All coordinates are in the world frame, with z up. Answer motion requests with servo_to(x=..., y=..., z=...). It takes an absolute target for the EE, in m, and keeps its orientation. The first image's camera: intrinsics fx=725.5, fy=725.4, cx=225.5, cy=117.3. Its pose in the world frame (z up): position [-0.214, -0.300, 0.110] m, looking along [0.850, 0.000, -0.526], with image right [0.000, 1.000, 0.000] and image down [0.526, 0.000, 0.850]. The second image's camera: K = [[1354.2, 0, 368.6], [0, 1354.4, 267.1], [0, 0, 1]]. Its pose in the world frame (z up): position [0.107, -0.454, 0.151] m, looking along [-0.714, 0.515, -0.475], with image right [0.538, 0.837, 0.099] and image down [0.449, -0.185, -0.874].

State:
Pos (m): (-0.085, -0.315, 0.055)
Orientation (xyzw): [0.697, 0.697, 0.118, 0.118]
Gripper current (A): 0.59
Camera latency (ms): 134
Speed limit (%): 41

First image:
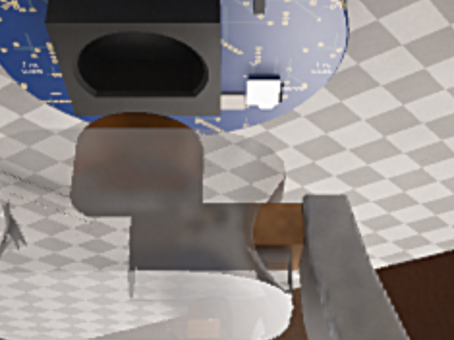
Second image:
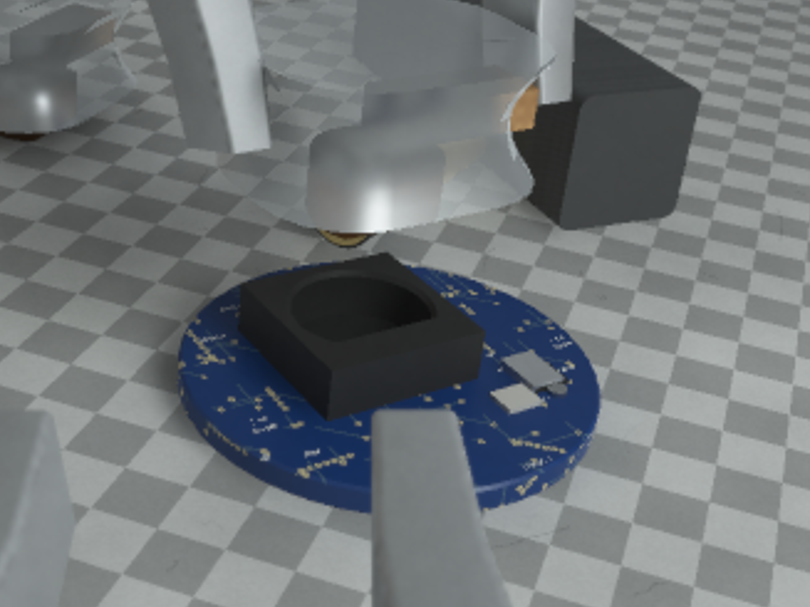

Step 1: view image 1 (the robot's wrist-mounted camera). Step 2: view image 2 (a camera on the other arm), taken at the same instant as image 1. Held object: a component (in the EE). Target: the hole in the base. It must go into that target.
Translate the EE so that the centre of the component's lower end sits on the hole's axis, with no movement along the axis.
servo_to(x=-0.083, y=-0.316, z=0.055)
